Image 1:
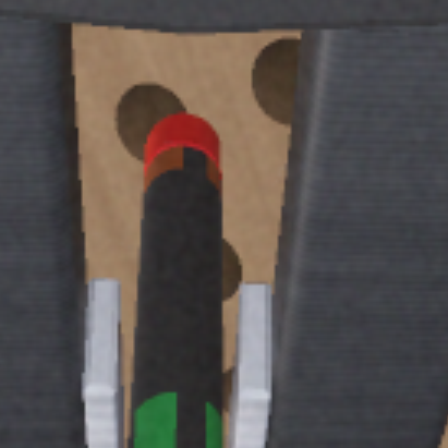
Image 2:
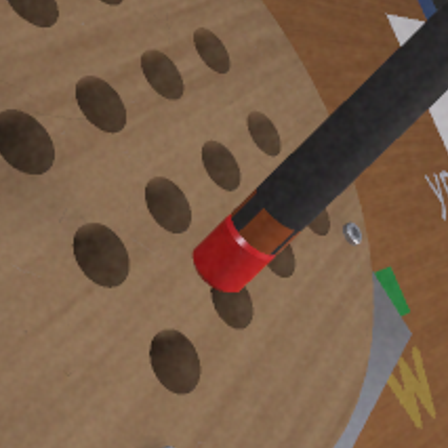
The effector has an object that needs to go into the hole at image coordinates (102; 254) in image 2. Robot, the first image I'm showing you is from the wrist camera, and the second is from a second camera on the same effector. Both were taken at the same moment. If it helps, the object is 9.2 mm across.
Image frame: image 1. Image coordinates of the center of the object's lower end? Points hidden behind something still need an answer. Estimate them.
(183, 147)
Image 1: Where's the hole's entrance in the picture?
(291, 82)
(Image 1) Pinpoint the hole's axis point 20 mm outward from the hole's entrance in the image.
(245, 144)
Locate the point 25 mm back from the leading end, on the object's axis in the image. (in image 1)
(181, 252)
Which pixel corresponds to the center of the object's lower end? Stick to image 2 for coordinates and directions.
(213, 273)
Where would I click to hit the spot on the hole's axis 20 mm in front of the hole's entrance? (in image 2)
(206, 201)
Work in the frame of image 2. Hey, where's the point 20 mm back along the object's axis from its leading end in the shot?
(305, 183)
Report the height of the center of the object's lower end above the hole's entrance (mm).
14.4
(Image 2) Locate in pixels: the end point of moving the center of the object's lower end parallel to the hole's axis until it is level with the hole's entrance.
(139, 309)
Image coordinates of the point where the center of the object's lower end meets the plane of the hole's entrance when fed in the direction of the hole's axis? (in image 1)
(219, 103)
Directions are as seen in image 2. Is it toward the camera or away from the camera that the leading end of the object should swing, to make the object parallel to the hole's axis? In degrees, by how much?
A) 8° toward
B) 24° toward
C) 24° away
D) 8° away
D
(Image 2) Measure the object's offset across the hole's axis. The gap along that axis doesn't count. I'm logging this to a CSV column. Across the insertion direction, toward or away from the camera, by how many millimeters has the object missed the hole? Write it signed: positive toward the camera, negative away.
-1.5
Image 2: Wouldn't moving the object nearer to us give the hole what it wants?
Yes
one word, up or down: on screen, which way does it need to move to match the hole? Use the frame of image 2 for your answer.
up
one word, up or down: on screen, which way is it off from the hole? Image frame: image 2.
down
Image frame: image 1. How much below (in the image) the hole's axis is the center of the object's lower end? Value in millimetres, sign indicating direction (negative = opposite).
3.7
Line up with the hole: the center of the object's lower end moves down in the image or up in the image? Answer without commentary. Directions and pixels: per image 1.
Up
